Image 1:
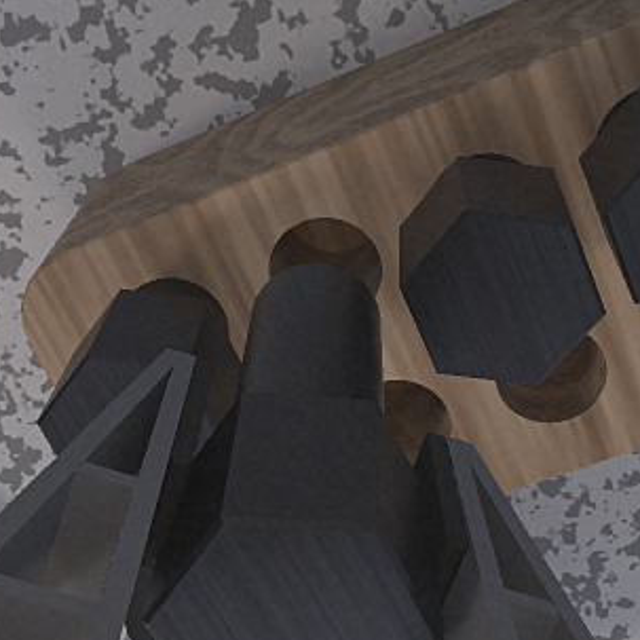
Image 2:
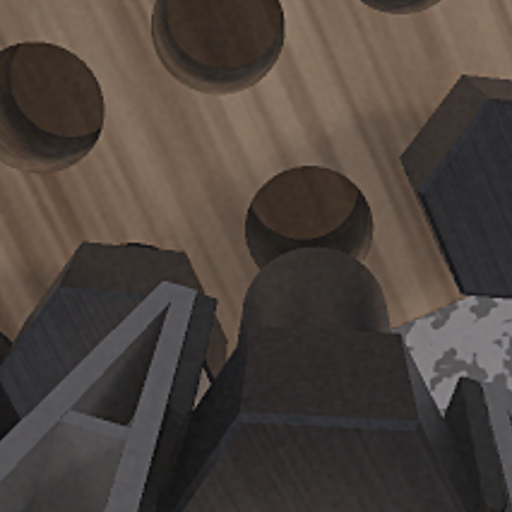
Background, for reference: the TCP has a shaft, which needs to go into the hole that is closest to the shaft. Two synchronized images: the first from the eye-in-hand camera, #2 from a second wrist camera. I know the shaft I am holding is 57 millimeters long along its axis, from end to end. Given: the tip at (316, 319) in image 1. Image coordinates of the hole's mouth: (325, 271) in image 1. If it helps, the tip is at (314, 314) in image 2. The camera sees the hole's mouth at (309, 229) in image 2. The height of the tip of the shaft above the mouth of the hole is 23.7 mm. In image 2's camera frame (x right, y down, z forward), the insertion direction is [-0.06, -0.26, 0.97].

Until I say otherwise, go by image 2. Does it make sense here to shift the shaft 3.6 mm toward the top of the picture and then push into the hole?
Yes. It's already straight, so go ahead.
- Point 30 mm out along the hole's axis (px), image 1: (310, 371)
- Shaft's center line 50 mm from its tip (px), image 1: (296, 578)
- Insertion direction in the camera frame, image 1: [0.06, -0.43, 0.90]
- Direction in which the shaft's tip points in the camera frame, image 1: [0.03, -0.43, 0.90]
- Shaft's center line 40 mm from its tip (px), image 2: (318, 462)
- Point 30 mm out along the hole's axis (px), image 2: (319, 297)
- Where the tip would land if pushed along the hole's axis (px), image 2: (307, 258)
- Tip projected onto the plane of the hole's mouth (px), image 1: (326, 246)
